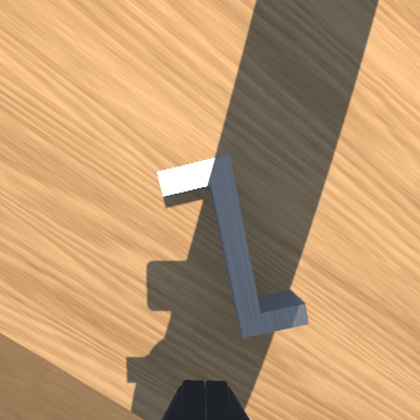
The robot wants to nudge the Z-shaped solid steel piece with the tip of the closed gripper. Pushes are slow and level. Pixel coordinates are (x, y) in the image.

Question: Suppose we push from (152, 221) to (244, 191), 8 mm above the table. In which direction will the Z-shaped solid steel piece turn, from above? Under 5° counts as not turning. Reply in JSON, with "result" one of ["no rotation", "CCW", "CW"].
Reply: {"result": "CW"}
